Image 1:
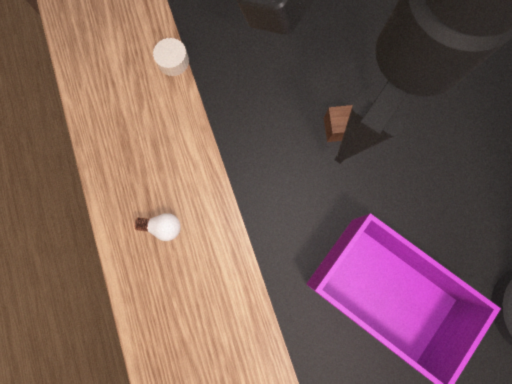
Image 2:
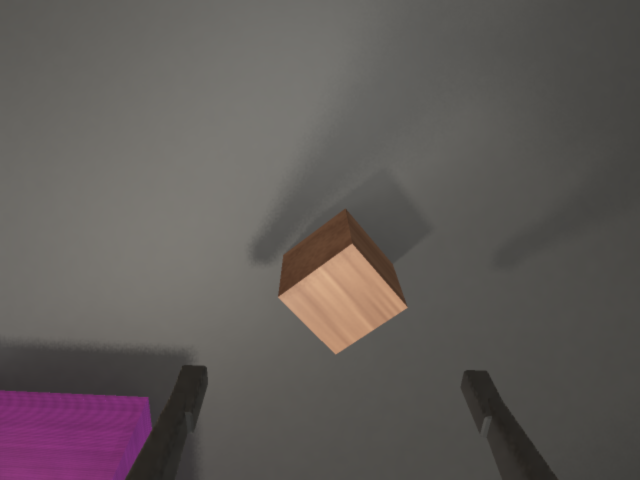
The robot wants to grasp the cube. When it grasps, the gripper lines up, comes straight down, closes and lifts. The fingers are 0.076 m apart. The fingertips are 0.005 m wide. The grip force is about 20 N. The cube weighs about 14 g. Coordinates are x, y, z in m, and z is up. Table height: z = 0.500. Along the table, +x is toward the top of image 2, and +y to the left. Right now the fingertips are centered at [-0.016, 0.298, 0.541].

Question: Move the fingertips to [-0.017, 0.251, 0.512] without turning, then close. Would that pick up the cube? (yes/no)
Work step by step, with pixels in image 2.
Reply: Open fingertips: [355, 318] and [563, 323]
Their height above the table: 0.012 m
Way in: a finger hits the cube at [356, 340].
Answer: no

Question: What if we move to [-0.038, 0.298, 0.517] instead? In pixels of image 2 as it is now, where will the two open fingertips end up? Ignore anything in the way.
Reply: [227, 374] and [434, 377]

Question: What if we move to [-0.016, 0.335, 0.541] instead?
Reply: [81, 376] and [338, 380]

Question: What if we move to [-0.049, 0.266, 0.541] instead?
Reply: [315, 450] and [543, 453]

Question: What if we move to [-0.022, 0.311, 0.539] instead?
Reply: [167, 386] and [414, 390]
